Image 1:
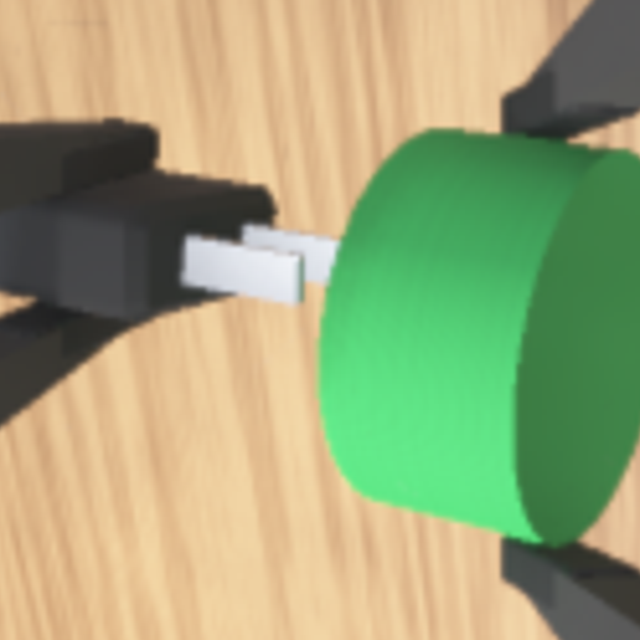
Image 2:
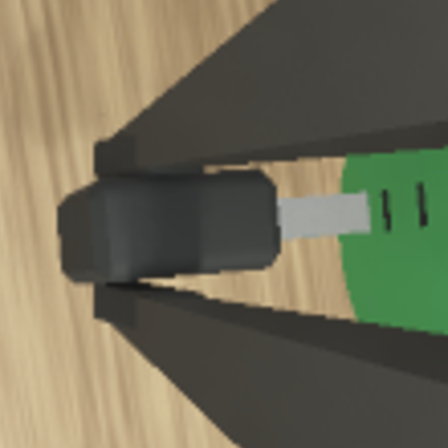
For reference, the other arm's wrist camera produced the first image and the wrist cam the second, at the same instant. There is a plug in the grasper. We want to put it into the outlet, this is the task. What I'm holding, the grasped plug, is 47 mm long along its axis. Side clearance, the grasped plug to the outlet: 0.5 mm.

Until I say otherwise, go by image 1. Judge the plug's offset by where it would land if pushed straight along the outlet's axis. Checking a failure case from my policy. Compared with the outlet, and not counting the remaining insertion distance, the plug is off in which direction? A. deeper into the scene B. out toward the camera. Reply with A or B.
B

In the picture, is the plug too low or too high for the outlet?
It's too low in the picture.

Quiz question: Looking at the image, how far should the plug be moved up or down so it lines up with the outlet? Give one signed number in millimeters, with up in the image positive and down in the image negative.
+1 mm

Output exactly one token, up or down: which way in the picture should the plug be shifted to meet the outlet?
up
